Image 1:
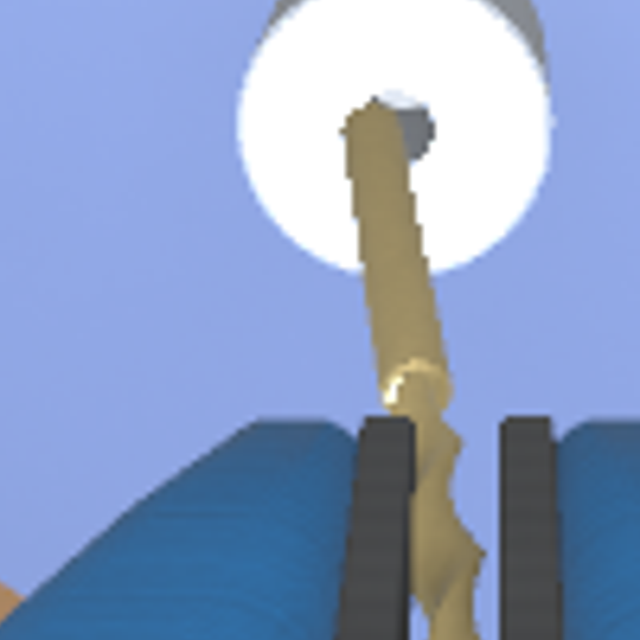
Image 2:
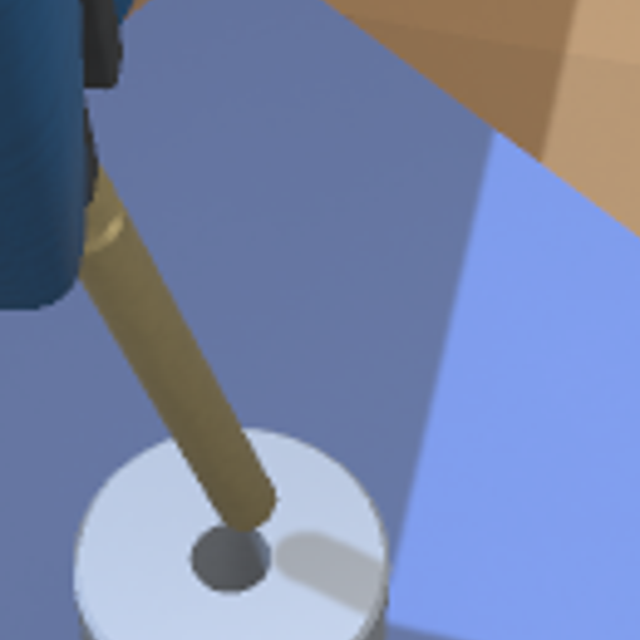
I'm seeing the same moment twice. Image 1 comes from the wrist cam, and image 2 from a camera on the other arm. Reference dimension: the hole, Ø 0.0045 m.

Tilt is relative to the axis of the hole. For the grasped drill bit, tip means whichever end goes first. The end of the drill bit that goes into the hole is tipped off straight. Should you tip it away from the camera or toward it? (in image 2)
toward
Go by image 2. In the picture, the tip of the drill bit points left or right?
right
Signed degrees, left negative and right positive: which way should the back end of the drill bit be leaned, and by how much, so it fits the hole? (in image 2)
+15°
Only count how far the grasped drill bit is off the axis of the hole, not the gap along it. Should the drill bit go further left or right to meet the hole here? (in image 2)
left
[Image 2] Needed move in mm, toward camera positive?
1.0 mm
